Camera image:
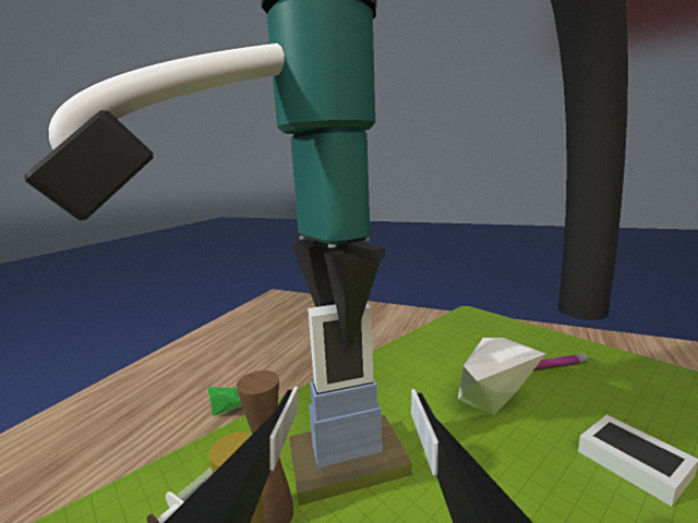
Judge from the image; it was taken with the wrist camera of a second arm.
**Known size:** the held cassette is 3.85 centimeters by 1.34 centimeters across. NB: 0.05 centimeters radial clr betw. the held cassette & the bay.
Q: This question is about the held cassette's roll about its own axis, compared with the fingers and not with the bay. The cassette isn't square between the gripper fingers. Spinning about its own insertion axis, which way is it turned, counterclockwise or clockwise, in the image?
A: clockwise
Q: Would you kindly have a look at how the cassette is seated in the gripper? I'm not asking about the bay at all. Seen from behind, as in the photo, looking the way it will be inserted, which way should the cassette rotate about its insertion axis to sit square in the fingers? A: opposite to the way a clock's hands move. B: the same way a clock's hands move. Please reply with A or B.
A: A
